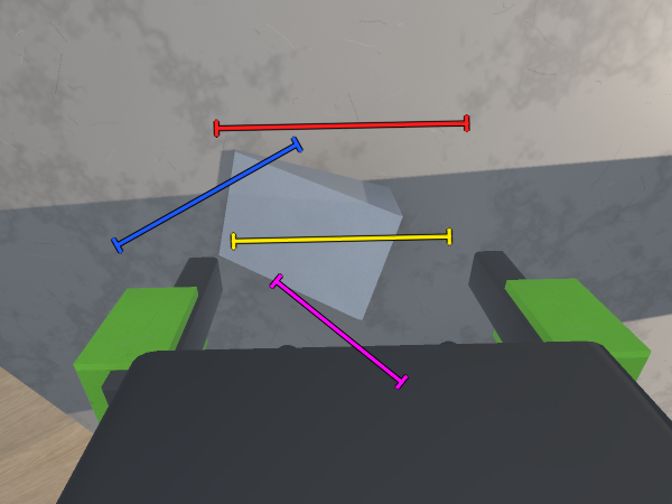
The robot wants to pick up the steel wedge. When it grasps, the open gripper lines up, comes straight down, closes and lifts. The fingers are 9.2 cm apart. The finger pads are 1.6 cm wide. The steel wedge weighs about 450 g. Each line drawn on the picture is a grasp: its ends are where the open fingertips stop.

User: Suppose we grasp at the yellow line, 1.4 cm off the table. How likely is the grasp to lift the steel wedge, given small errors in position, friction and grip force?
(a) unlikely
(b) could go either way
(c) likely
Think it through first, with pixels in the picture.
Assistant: Open fingertips: (233, 241) and (449, 236)
Way in: clear.
The fingers overlap it by 1.7 cm from their tips.
They meet a corner or a slope.
That's too steep for friction to hold.
Answer: a
